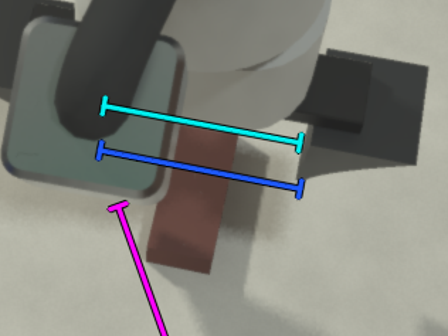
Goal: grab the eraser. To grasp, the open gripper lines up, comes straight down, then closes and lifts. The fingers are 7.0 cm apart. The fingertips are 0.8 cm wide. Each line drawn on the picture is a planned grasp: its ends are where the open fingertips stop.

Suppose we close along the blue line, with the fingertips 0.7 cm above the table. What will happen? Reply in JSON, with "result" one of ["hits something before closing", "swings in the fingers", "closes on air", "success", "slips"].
{"result": "success"}
